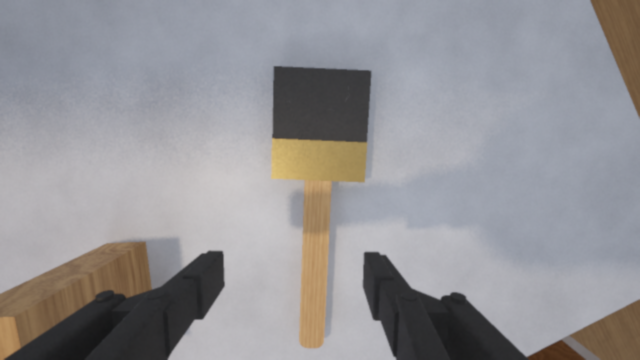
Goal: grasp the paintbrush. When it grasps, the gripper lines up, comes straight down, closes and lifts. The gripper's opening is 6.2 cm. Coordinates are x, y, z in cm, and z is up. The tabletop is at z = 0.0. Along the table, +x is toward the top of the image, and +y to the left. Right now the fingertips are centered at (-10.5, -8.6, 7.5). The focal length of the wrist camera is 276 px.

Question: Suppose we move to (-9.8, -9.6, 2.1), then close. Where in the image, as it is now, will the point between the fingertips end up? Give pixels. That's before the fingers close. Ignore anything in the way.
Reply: (317, 219)

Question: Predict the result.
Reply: The fingers miss it, and close on air.

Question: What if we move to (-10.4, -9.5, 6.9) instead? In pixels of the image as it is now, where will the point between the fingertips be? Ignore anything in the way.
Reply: (315, 261)

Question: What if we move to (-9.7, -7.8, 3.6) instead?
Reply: (285, 225)
